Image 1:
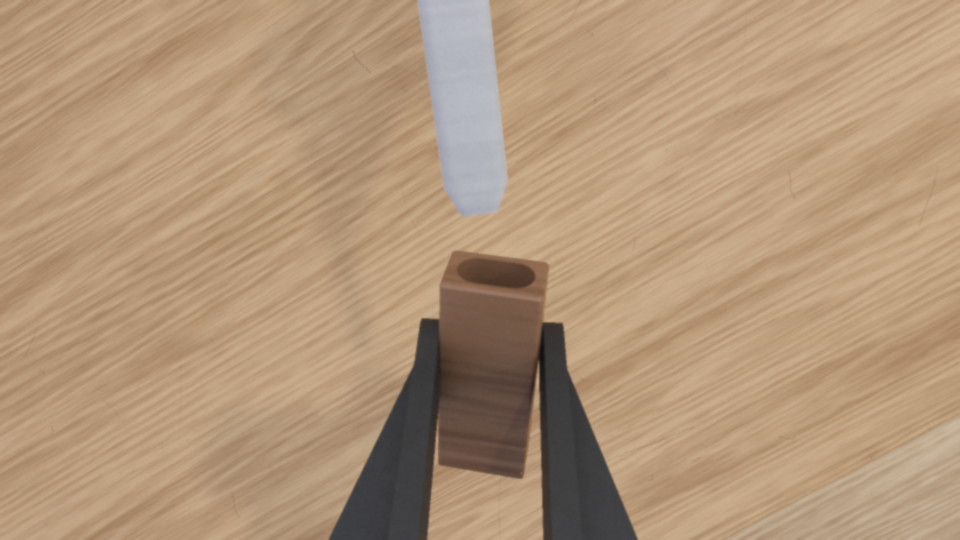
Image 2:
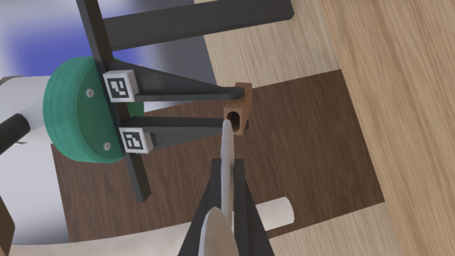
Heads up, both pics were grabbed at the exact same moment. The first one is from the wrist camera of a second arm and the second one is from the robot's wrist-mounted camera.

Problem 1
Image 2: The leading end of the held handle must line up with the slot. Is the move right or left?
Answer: Right

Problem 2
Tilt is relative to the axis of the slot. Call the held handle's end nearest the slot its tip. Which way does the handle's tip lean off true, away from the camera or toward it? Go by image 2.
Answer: Away

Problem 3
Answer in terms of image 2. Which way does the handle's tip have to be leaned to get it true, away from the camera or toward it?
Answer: Toward

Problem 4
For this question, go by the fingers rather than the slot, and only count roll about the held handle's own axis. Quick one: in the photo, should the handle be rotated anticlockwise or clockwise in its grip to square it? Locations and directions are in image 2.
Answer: It should be rotated clockwise in its grip.

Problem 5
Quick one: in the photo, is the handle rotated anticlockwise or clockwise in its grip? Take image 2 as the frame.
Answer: It's rotated anticlockwise in its grip.

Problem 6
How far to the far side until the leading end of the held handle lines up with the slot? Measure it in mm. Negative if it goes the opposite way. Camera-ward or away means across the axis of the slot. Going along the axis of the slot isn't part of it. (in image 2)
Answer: 2.3

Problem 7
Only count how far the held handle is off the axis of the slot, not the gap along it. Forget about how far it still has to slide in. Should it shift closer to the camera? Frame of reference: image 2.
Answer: No

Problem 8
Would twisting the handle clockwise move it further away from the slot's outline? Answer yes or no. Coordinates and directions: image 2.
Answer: No

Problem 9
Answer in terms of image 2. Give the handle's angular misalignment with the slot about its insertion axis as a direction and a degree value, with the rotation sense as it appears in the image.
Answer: anticlockwise 14.1 deg

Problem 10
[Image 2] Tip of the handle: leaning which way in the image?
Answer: Left

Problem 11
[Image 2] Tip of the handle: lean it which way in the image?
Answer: Right
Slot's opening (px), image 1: [495, 272]
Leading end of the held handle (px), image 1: [479, 212]
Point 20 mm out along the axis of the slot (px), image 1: [503, 146]
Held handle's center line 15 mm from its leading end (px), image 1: [465, 101]
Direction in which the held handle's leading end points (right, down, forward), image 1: [0.12, 0.91, 0.39]
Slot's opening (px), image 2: [233, 121]
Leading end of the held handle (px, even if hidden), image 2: [228, 125]
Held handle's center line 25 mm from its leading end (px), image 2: [228, 143]
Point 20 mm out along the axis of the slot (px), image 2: [226, 141]
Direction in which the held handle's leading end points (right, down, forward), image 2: [0.01, -0.28, 0.96]
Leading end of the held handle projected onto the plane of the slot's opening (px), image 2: [231, 116]
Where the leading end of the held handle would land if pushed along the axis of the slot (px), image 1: [476, 273]

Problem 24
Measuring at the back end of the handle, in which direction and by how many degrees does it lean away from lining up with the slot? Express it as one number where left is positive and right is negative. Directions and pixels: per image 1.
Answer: +9.3°

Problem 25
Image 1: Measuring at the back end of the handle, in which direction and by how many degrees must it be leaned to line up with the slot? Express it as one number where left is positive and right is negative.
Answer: -9.3°
